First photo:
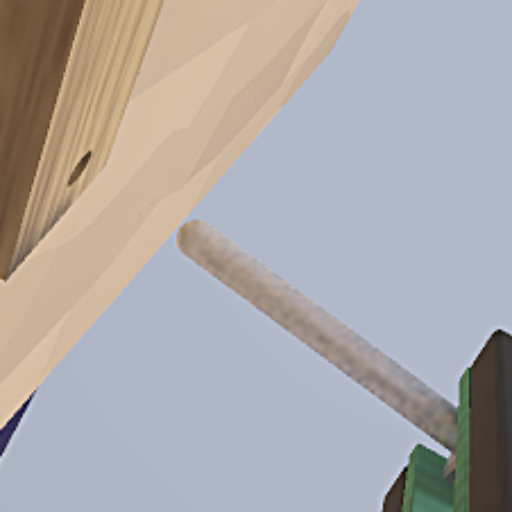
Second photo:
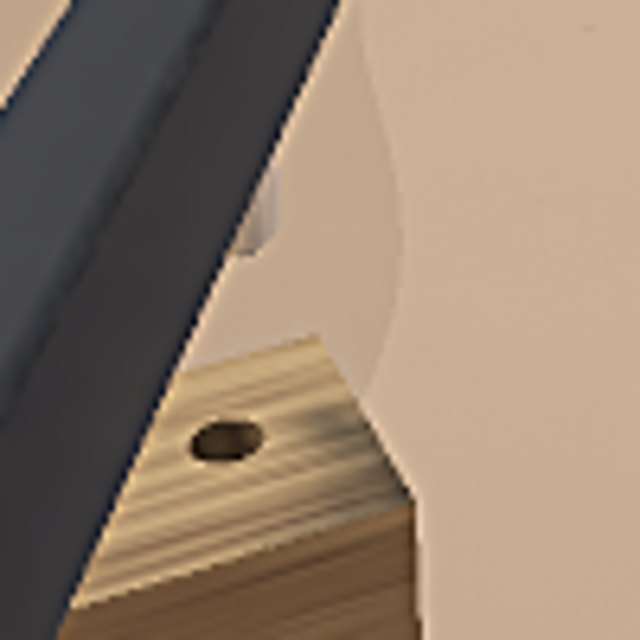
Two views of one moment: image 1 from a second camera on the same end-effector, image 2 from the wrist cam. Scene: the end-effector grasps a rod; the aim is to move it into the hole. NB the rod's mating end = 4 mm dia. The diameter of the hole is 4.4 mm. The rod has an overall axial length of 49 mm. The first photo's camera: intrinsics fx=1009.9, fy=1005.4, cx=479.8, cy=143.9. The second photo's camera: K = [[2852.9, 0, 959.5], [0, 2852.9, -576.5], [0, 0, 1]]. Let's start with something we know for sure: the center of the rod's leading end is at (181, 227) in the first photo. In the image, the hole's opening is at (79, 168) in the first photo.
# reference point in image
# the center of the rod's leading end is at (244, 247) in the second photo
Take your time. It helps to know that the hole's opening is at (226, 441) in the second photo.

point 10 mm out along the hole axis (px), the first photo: (167, 217)
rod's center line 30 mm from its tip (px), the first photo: (409, 397)
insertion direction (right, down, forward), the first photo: [-0.85, -0.51, -0.12]
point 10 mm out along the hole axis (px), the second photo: (217, 291)
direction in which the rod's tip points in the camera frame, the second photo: [-0.08, 0.90, 0.44]
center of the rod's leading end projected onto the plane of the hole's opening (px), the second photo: (254, 420)
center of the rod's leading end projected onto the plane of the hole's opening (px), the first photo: (82, 172)
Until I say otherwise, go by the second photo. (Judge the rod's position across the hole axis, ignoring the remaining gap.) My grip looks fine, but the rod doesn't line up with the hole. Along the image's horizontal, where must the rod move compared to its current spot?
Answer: To the left of it.
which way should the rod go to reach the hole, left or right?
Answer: left
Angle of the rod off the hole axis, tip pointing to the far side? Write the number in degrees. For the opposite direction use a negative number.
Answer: 10.8
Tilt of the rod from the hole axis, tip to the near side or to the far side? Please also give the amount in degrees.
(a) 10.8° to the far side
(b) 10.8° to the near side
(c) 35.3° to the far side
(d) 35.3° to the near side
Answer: a
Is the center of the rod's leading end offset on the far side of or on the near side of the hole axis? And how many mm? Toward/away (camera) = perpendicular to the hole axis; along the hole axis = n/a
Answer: far side, 1.6 mm
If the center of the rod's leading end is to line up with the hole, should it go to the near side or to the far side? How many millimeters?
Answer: near side, 1.6 mm
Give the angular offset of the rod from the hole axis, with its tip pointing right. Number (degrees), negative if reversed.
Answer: -0.6
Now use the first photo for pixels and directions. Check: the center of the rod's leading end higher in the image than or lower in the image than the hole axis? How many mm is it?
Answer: lower, 0.2 mm
